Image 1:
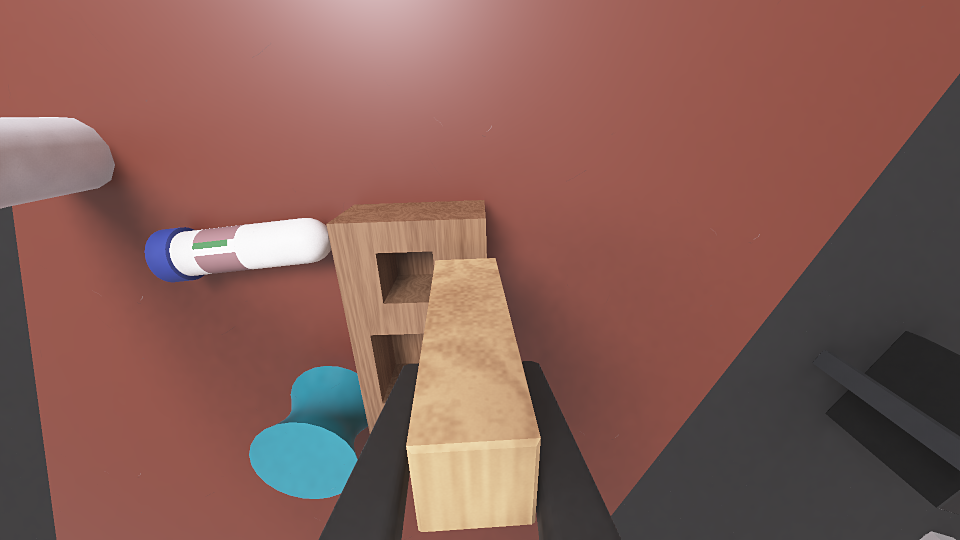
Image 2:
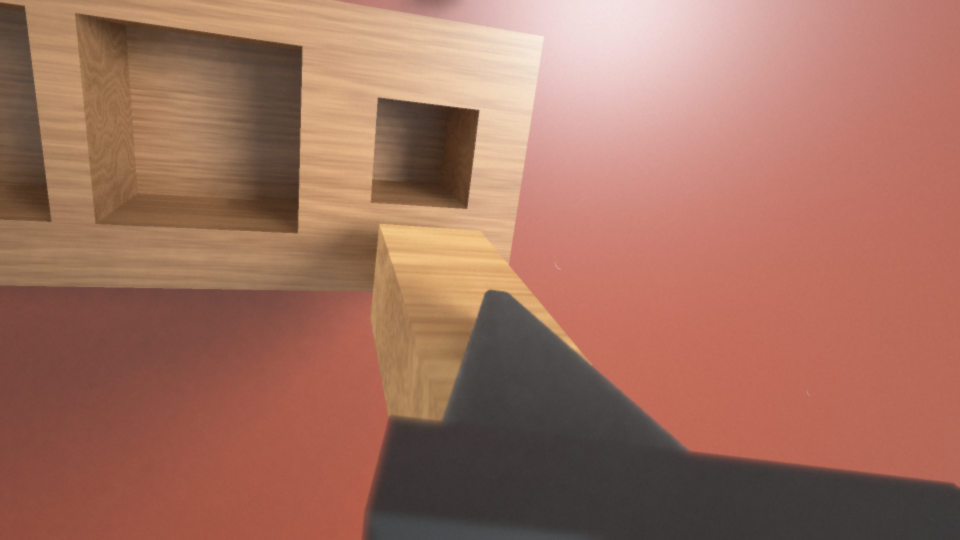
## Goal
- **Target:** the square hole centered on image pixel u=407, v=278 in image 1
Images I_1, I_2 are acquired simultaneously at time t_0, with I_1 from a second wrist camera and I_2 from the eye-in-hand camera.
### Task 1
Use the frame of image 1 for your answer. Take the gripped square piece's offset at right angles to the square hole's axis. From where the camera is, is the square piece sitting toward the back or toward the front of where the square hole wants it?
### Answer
front
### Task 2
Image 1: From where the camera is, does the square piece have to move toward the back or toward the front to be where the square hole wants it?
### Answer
back
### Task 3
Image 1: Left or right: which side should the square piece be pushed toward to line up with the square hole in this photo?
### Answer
left
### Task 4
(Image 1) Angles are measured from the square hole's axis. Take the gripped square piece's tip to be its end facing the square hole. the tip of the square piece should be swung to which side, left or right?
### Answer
right
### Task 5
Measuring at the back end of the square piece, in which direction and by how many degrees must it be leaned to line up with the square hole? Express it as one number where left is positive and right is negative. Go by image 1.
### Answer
+3°
